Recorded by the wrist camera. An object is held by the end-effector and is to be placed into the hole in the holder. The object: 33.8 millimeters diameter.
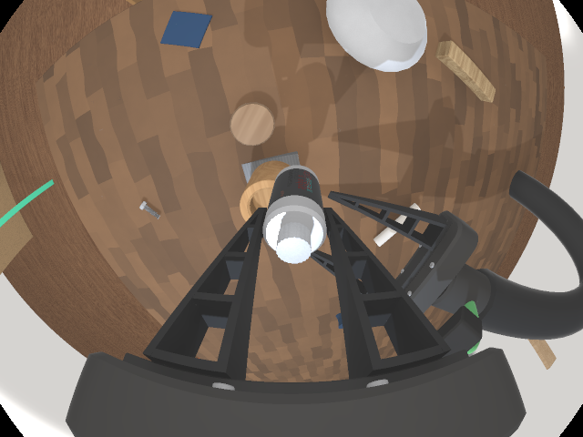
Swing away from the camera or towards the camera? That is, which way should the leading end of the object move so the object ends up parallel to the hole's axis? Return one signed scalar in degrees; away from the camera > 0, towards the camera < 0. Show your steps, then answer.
Leading end at [296, 185]
50 mm back along its center line: [295, 222]
If it were straight, that would be at [297, 221]
The difference has a component of 0.6 px away from the camera
At about 1.48 px/mm, that's 0.6 / 1.48 = 0.4 mm
Its rear end leans asin(0.4 / 50) = 0° that way
Answer: 0
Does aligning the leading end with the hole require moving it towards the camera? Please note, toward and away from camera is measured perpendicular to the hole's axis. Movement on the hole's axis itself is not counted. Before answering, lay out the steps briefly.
Leading end at [296, 185], hole at [270, 209]
Gap along the axis ≈ 0.5 mm
Pushed straight in, it lands at [296, 184]
Its miss has a component of 27.1 px towards the camera
Scale that way ≈ 1.12 px/mm
Offset = 27.1 / 1.12 = 24.2 mm
Answer: no
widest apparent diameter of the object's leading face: 39 px
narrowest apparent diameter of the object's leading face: 35 px
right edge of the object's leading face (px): [316, 187]
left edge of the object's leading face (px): [277, 182]
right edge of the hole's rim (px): [291, 211]
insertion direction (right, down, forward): [0.02, -0.55, 0.84]
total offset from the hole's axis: 30.7 mm
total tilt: 1°
